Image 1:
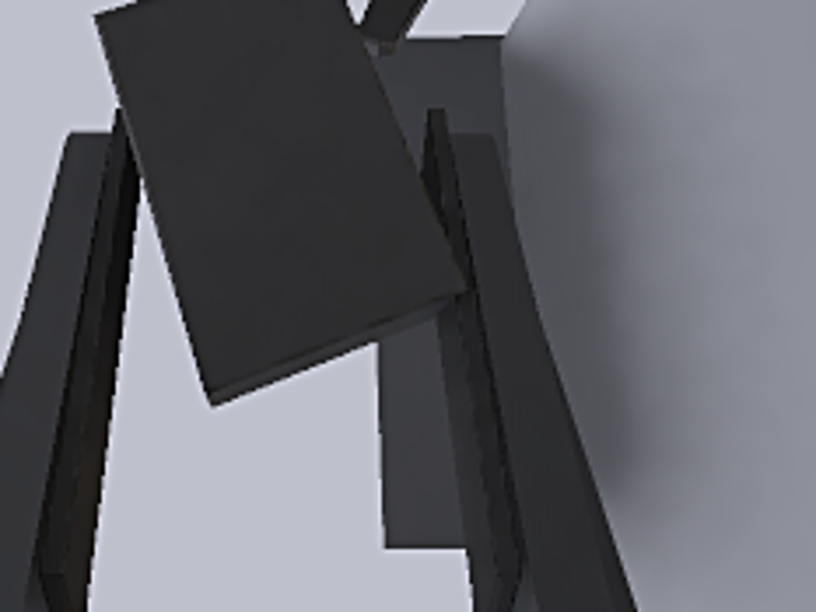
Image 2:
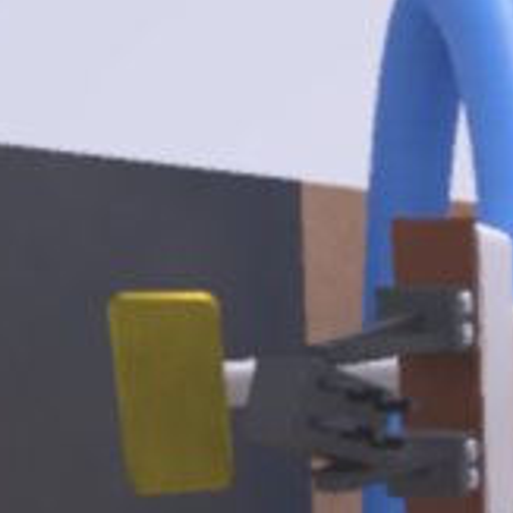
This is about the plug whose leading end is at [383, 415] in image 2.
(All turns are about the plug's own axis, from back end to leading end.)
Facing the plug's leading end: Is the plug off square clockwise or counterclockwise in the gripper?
Clockwise
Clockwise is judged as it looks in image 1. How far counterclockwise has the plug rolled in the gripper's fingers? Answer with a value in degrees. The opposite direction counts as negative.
20
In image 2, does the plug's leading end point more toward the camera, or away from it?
Toward
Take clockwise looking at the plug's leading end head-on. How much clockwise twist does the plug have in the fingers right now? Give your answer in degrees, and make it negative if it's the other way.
20
